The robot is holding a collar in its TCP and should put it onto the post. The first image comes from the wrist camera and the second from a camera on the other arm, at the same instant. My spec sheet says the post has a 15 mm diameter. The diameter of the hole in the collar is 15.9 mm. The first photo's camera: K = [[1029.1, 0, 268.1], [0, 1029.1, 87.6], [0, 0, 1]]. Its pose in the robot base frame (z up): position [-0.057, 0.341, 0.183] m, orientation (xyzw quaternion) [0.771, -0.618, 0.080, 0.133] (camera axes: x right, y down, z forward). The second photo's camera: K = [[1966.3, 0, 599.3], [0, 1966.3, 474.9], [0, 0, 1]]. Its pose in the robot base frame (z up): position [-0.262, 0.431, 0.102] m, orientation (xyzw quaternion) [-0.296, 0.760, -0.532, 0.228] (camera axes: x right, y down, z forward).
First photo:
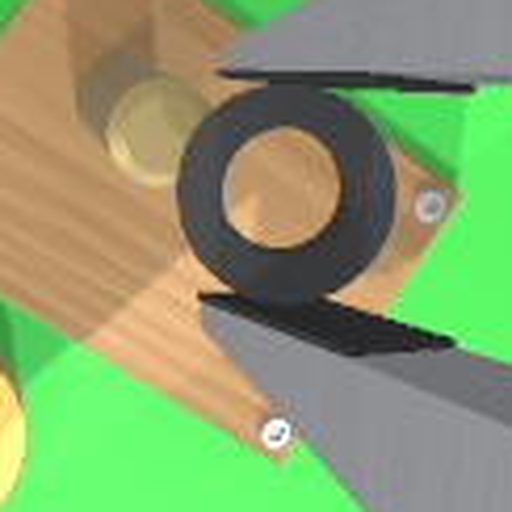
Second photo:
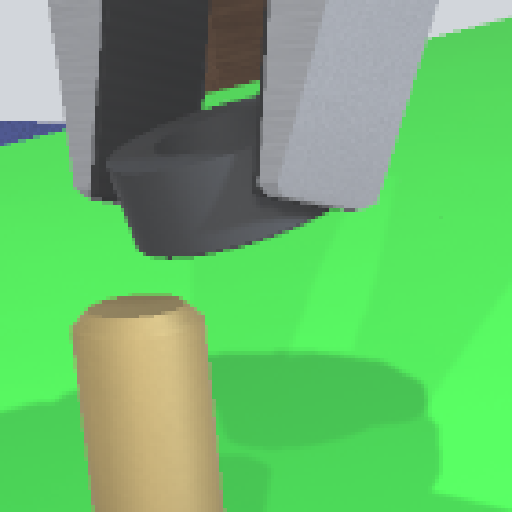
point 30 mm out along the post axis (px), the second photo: (106, 38)
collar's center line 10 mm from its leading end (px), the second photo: (220, 132)
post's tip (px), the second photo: (136, 305)
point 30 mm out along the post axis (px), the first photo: (219, 176)
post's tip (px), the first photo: (165, 134)
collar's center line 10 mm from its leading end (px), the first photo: (287, 193)
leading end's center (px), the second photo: (248, 213)
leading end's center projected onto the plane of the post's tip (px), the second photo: (254, 285)
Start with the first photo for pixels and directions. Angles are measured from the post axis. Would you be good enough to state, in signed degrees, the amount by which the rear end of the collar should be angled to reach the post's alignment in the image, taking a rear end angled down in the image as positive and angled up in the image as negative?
+7°
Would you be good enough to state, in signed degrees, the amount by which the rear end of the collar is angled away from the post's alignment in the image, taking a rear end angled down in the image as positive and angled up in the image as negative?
-7°
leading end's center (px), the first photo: (279, 186)
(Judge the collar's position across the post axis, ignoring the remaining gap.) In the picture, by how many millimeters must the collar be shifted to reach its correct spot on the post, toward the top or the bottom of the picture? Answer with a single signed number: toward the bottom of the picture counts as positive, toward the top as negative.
-6.2 mm
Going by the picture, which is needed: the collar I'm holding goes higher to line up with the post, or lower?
higher
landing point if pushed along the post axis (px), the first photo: (261, 174)
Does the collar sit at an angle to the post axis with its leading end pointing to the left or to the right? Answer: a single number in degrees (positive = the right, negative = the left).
11
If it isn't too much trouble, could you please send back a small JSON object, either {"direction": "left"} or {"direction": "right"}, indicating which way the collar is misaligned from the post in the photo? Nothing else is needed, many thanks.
{"direction": "right"}
